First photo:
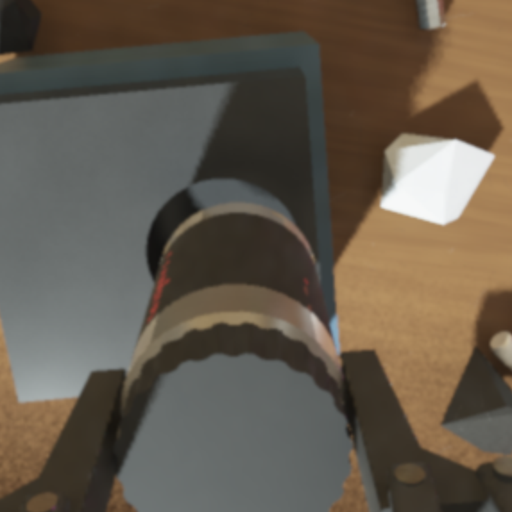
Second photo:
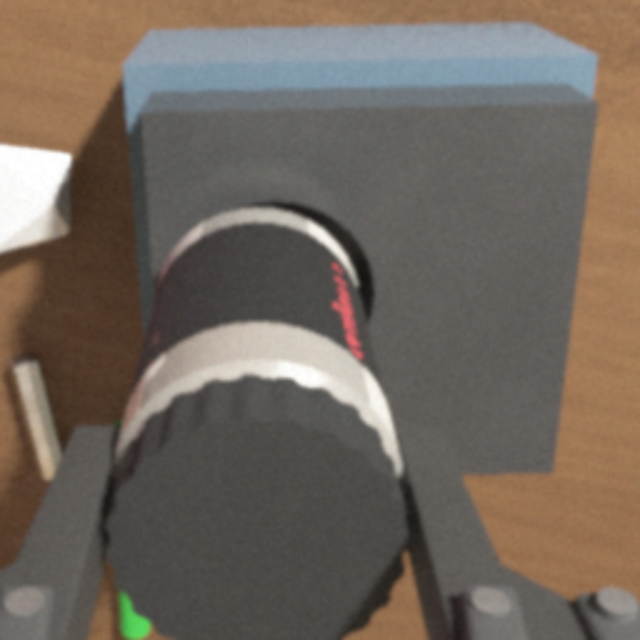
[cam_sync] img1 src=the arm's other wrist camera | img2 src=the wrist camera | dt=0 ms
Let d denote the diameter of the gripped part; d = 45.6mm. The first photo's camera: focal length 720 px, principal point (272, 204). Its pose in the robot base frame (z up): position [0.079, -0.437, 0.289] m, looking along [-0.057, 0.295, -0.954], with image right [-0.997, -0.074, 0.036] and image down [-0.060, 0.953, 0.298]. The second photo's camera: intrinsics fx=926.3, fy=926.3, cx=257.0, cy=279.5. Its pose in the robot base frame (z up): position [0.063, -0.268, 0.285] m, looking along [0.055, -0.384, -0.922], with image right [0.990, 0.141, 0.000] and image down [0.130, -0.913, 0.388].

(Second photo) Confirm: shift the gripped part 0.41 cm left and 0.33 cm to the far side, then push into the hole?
Not yet. That move goes the wrong way. Shift the gripped part 0.41 cm right and 0.33 cm to the far side. Then slide it straight in.
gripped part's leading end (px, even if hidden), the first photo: (238, 273)
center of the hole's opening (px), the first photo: (224, 253)
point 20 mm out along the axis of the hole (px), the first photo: (222, 279)
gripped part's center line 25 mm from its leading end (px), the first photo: (237, 310)
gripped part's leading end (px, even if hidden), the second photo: (257, 300)
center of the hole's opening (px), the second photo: (274, 296)
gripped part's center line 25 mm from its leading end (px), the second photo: (257, 350)
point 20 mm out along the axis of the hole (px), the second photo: (276, 333)
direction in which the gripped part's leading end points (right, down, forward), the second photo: [0.00, -0.39, 0.92]
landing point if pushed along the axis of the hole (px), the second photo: (257, 284)
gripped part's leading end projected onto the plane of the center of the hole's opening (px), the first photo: (238, 262)
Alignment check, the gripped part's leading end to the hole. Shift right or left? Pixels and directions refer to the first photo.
left
